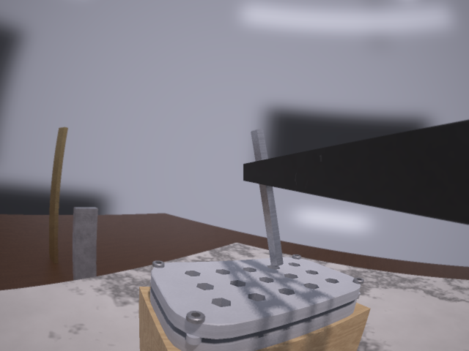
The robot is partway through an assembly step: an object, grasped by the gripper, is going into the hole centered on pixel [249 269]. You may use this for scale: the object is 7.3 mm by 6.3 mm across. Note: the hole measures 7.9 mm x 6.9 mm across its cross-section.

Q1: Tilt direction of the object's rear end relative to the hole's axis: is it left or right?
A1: Left
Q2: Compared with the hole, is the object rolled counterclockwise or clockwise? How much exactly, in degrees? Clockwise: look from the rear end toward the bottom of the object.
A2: Hard to tell from this view: probably between 17.0° clockwise and 17.0° counterclockwise. I'd look again from closer, or from another side.
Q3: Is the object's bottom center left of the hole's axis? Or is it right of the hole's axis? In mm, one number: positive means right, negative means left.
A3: 13.4
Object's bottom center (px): (277, 264)
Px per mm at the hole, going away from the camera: 0.6
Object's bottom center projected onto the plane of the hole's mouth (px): (275, 272)
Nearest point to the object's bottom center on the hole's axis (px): (251, 261)
